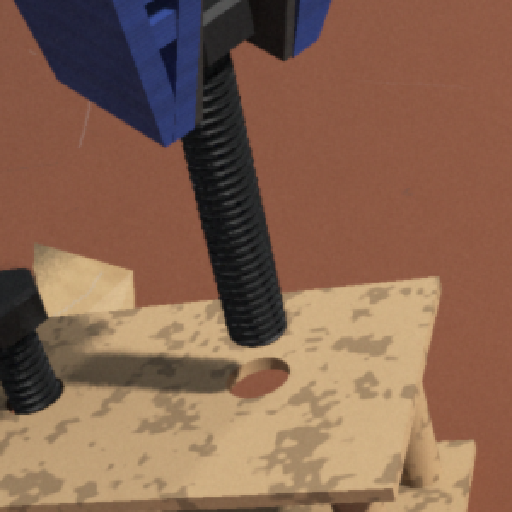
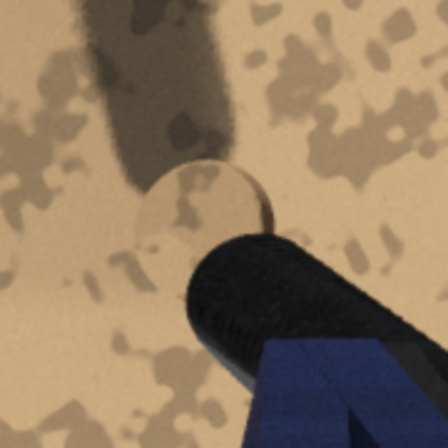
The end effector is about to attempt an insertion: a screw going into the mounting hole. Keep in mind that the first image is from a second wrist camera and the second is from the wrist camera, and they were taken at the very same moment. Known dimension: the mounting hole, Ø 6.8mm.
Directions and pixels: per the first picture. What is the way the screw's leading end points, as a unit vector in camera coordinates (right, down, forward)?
[0.21, 0.69, 0.69]

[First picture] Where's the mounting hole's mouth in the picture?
(257, 377)

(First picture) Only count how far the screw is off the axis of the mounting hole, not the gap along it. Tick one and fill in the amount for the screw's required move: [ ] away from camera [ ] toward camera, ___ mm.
Away from camera, 2 mm

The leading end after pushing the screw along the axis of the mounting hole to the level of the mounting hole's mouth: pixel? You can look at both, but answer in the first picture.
(275, 383)

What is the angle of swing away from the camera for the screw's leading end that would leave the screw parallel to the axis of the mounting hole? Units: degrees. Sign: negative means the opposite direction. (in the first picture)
-8

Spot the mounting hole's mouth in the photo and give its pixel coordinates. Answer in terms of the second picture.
(204, 231)

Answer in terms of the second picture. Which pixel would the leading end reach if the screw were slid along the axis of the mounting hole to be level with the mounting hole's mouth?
(200, 282)

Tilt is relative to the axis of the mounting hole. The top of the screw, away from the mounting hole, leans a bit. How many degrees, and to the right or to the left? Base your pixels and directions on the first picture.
3° to the right

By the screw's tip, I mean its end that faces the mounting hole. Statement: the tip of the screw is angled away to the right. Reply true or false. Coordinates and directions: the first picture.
false

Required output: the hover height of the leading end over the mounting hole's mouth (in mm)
7 mm

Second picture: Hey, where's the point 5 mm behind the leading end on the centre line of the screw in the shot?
(283, 323)

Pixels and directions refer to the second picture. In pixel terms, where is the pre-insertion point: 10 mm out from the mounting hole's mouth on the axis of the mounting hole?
(279, 246)

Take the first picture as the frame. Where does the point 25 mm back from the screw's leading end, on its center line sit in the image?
(208, 110)

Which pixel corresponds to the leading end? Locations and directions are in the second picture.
(248, 295)

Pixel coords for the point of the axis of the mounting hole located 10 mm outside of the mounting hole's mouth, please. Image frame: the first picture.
(231, 296)

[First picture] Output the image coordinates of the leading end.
(258, 329)
